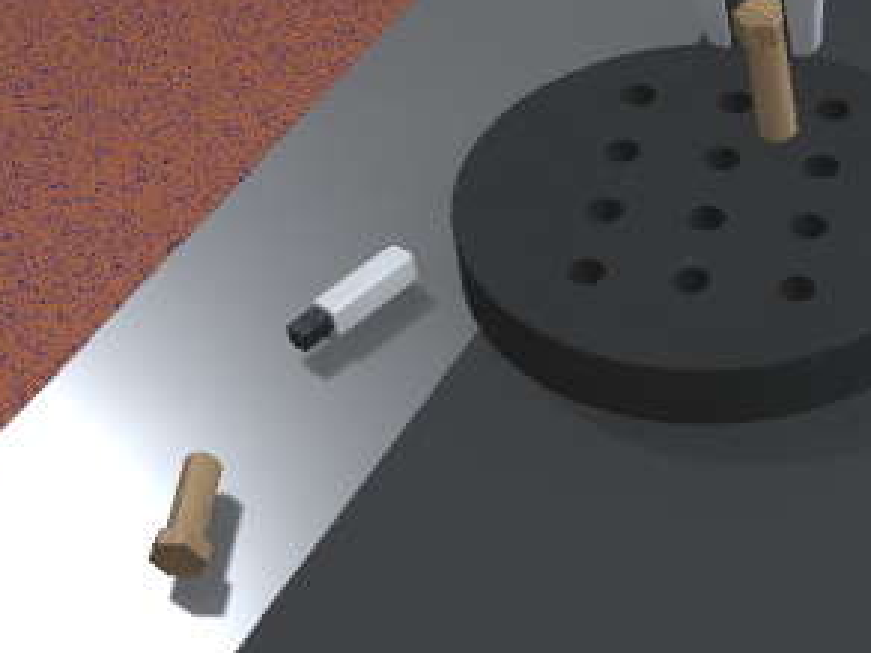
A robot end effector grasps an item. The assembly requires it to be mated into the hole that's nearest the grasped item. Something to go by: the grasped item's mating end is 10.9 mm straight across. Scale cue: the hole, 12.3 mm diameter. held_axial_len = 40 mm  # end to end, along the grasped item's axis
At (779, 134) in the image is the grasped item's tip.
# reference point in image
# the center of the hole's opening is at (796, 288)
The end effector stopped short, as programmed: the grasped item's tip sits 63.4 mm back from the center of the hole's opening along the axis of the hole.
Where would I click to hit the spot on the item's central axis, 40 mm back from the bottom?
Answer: (760, 11)
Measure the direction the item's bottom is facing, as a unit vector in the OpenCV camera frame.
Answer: [0.09, 0.68, 0.73]
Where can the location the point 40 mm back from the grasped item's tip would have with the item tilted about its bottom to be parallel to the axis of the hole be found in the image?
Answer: (775, 14)
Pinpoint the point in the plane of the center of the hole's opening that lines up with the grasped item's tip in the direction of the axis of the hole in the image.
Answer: (784, 303)
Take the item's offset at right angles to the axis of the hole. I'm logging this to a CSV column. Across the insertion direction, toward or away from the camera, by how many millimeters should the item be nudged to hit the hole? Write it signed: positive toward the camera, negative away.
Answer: -7
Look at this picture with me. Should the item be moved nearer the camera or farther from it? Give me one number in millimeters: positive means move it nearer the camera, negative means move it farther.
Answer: -7 mm
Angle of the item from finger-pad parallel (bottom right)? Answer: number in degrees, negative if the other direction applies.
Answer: 0
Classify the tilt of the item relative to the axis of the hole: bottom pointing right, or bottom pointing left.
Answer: Right
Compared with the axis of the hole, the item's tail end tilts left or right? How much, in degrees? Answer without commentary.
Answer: Left, 6 deg
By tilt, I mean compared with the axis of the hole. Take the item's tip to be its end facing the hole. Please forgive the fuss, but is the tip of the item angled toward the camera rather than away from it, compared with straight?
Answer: Yes
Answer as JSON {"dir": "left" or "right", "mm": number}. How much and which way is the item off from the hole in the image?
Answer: {"dir": "left", "mm": 4}
